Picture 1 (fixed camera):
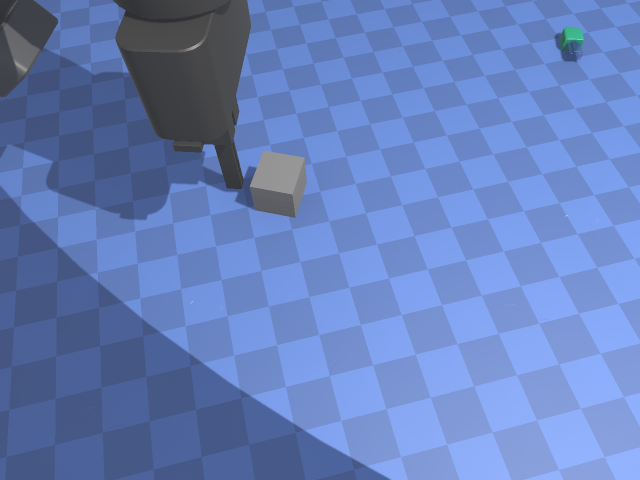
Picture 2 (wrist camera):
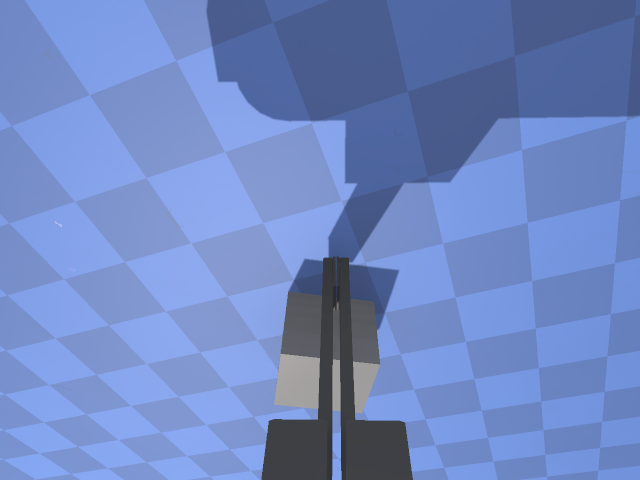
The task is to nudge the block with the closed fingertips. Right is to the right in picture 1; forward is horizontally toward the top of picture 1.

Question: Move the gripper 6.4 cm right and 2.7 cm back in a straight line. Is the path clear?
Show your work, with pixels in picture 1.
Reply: Path of the gripper's tip: (235, 184) to (317, 212)
Height above the table: 0.6 cm to 0.6 cm
After 1.5 cm, a finger hits the block at (256, 183).
Answer: No
